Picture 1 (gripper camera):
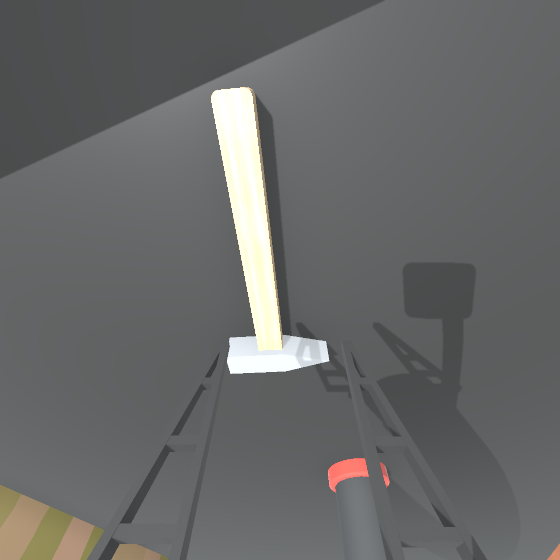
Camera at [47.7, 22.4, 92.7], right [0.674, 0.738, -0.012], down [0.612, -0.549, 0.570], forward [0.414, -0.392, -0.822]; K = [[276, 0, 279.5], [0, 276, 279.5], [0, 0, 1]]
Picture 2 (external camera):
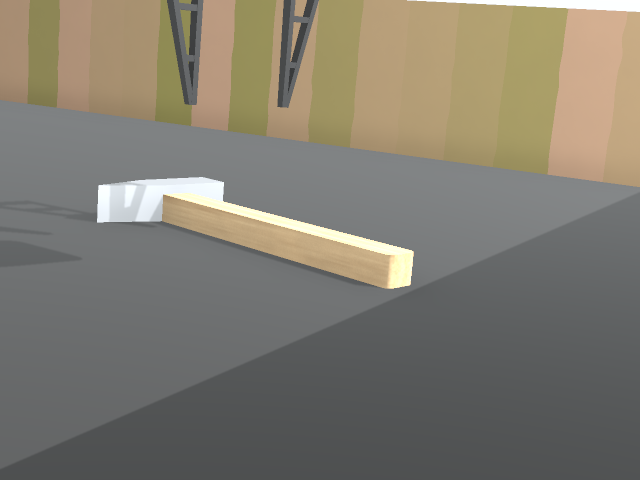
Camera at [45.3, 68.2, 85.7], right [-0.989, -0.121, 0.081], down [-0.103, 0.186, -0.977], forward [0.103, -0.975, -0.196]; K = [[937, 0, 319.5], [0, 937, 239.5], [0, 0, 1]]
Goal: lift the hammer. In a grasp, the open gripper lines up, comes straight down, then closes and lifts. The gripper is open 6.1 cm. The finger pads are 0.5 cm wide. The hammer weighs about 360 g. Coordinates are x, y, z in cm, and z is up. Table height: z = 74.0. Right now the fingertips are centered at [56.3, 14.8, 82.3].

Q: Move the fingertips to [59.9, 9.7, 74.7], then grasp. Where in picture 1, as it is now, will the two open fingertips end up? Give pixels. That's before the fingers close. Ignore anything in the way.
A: [235, 326] and [303, 326]

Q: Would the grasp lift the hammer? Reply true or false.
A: true

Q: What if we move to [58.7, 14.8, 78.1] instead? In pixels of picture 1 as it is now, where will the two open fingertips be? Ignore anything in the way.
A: [264, 317] and [351, 316]
